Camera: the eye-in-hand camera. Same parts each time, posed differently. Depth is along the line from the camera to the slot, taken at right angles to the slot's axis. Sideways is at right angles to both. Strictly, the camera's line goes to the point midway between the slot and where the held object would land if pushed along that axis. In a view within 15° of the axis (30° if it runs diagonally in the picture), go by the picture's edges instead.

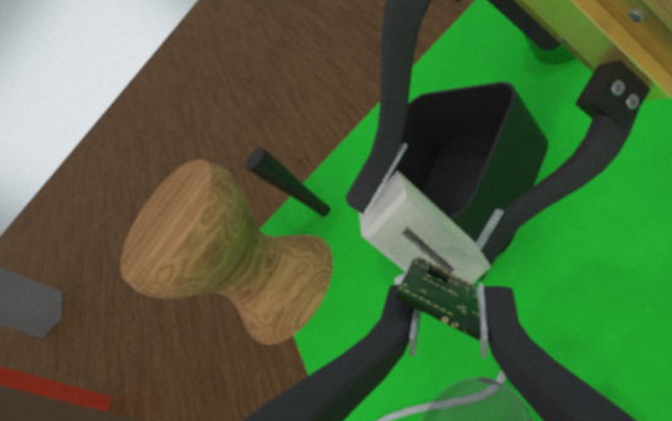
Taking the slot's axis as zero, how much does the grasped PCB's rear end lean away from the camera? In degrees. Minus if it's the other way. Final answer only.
-16
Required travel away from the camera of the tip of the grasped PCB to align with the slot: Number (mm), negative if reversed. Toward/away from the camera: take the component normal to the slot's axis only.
-4.2
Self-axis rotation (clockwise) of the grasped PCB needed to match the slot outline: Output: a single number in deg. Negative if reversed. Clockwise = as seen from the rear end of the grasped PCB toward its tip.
16
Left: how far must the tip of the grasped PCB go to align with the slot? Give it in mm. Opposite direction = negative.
1.7

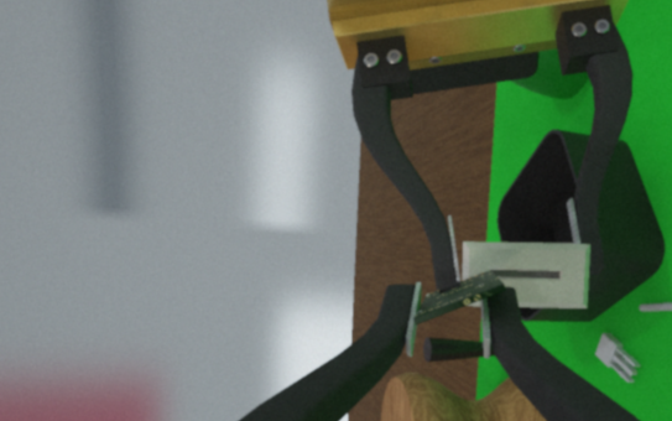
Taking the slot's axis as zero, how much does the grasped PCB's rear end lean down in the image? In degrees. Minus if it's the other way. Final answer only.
0
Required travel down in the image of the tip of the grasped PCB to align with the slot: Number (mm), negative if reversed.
-3.0
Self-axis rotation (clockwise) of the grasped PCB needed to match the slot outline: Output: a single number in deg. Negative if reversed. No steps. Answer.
22
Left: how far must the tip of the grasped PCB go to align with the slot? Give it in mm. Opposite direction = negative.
-20.0

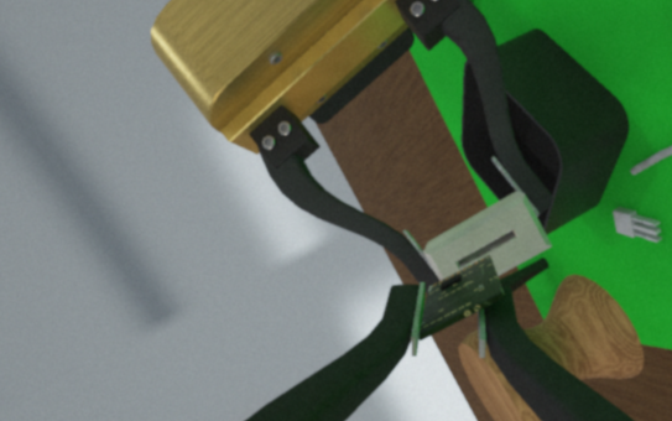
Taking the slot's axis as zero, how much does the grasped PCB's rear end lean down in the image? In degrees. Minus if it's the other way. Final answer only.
0
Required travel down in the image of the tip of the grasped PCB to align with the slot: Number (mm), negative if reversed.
-4.4
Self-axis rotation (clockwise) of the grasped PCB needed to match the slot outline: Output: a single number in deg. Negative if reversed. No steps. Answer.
-1
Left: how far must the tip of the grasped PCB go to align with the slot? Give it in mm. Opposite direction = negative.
-8.5

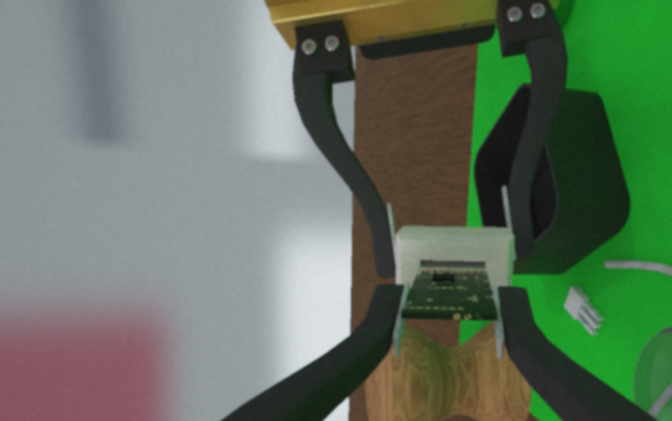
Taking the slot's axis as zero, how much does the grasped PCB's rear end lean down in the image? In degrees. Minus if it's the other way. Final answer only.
0
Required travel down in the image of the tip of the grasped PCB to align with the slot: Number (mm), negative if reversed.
0.0
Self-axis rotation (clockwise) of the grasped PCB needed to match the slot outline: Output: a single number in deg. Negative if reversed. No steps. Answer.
0
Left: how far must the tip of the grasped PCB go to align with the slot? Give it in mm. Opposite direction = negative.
0.0

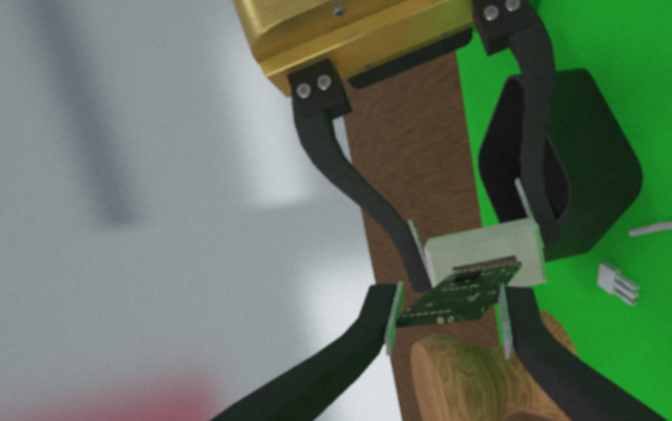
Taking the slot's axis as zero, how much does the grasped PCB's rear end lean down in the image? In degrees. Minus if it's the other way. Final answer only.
4
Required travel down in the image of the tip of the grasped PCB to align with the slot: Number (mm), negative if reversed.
2.2
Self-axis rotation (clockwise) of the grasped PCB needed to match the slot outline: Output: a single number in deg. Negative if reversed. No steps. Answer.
0
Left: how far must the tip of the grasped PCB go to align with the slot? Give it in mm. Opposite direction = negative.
0.0

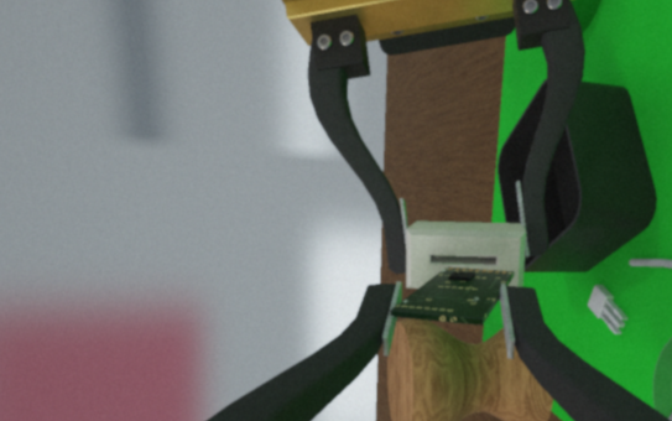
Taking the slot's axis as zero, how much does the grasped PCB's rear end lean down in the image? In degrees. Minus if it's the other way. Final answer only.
1
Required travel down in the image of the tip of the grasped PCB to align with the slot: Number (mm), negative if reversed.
-1.0
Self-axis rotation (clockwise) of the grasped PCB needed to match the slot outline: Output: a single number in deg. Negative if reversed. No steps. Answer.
0
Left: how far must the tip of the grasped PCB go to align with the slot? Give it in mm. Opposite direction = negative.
5.6
